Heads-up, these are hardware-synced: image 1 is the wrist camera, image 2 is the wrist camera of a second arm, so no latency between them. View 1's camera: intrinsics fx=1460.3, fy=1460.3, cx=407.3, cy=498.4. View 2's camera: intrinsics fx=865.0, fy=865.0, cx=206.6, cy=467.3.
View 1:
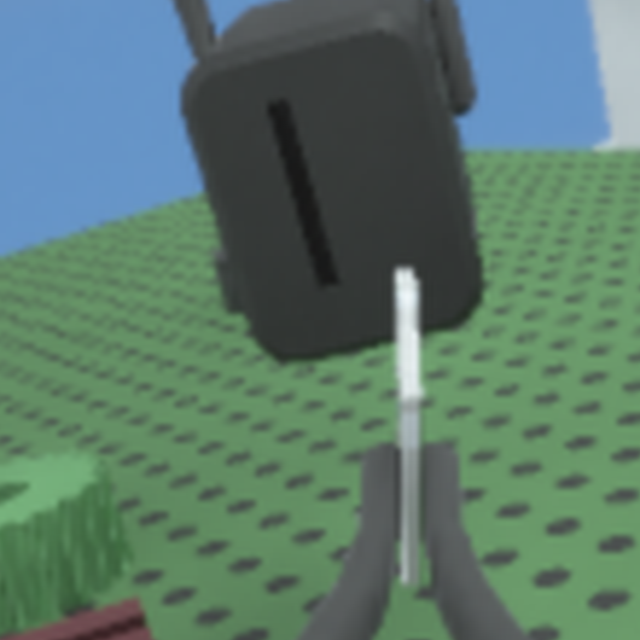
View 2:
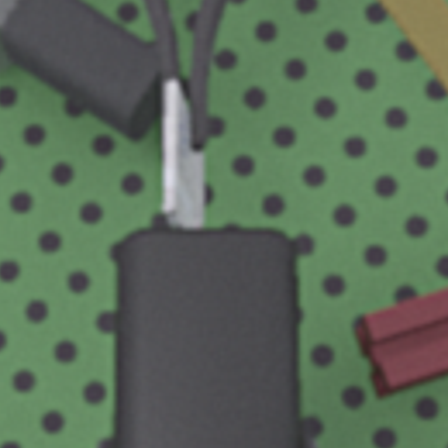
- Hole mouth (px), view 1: (303, 196)
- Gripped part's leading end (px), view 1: (406, 358)
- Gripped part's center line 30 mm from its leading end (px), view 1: (411, 486)
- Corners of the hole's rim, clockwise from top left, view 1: (265, 104), (287, 98), (339, 283), (318, 288)
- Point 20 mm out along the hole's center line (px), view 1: (290, 237)
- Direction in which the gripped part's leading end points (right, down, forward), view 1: [-0.02, -0.54, 0.84]
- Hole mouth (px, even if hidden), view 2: (226, 265)
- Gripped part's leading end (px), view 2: (184, 240)
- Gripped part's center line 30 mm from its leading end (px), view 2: (185, 124)
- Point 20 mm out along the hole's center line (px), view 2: (226, 169)
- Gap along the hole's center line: 13.8 mm
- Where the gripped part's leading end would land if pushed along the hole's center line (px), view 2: (184, 300)
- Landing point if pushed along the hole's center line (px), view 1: (407, 323)
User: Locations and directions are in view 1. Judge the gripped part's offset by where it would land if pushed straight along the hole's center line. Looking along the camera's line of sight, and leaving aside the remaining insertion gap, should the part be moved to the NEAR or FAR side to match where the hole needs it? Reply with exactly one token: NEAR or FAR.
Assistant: NEAR
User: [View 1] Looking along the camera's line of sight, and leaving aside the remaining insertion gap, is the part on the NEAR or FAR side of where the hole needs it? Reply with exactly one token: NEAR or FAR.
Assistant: FAR
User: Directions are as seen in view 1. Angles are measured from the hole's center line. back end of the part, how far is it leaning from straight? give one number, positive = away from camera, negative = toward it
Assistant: +7.0°
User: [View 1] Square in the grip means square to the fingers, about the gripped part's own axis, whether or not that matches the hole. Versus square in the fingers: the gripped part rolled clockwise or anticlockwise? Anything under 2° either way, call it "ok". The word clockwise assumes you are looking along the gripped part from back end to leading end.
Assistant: ok
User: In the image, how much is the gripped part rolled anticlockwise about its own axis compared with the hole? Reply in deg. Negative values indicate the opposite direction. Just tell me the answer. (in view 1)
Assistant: -13.7
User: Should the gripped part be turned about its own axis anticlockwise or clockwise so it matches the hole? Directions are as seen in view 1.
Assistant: Anticlockwise
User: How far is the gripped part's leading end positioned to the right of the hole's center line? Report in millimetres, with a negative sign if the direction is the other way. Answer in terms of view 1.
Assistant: 15.9
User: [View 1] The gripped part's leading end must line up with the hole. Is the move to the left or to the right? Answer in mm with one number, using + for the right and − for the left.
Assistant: -15.9
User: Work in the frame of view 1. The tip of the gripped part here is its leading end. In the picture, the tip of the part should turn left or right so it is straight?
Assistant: right
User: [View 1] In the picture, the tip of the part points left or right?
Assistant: left
